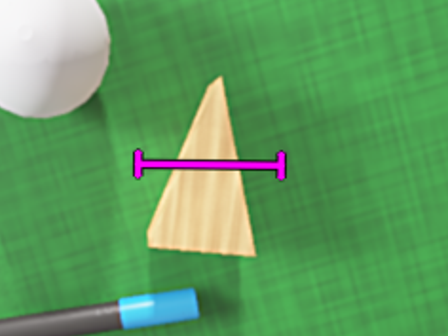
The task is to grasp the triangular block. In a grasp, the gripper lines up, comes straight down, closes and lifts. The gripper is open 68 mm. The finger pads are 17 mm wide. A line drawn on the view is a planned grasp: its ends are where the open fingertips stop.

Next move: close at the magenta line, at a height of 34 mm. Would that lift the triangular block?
Yes.
